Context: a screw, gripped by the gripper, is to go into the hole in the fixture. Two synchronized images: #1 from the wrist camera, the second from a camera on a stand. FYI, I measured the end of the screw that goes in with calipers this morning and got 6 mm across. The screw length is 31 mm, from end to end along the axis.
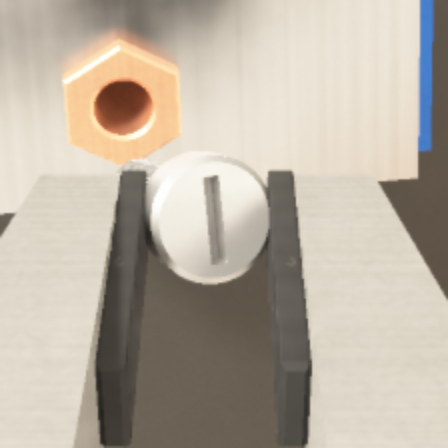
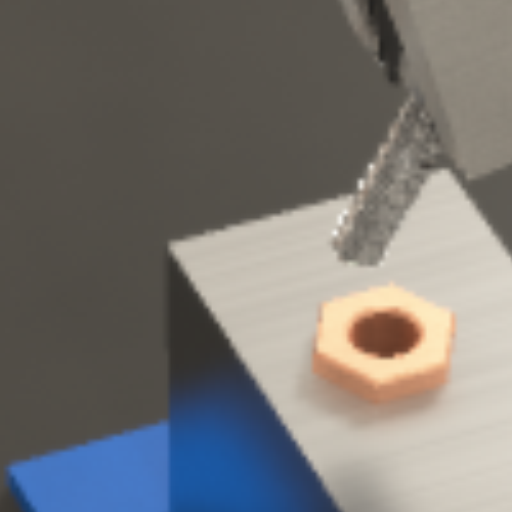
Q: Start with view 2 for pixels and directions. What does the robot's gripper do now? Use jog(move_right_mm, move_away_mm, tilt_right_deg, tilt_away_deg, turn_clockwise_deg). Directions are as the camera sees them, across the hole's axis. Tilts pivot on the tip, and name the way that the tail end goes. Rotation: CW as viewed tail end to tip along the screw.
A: jog(3.3, 2.6, -21, 3, 0)
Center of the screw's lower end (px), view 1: [137, 183]
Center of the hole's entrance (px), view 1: [123, 109]
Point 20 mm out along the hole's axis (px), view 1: [129, 176]
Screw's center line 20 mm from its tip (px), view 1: [183, 205]
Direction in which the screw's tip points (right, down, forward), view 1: [-0.29, 0.06, 0.95]
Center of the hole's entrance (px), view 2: [384, 331]
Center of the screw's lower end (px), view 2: [355, 250]
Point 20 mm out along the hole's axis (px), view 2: [388, 186]
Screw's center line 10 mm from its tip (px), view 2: [391, 185]
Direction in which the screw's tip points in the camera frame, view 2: [-0.36, 0.60, 0.71]
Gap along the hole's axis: 0.0134 m
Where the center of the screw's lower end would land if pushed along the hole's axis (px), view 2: [353, 347]
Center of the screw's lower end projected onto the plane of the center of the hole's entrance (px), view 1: [133, 138]
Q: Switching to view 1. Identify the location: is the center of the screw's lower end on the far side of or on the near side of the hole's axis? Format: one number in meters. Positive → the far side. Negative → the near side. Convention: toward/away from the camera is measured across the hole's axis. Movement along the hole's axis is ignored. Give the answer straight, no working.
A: +0.0041
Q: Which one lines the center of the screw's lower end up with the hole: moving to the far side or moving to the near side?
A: Near side
